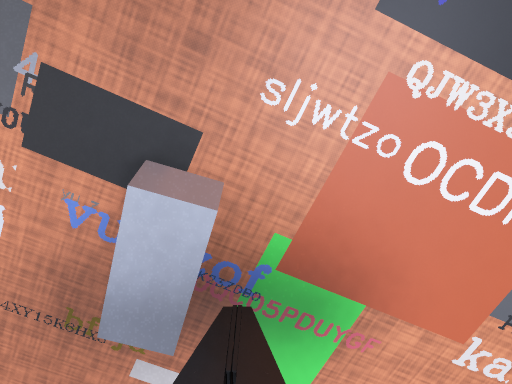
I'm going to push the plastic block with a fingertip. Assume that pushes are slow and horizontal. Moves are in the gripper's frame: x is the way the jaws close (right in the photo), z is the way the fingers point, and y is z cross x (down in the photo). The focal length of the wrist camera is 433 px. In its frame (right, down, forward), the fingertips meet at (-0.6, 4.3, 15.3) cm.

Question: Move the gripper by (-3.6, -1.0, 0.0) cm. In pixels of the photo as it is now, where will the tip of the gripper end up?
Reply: (132, 291)

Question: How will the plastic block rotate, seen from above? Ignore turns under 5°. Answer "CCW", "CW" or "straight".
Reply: CW

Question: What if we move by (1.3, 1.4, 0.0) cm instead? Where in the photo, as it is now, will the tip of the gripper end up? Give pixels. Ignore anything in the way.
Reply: (274, 344)
